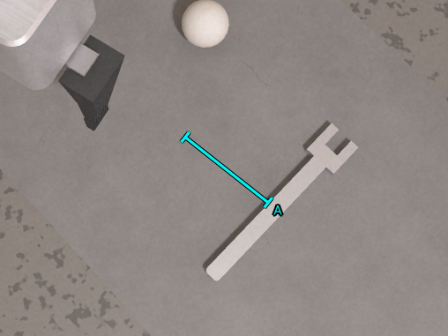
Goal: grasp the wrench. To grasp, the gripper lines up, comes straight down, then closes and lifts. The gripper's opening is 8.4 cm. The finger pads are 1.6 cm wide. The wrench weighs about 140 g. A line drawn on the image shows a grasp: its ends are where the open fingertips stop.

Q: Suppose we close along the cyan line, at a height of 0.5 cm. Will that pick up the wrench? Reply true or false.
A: false
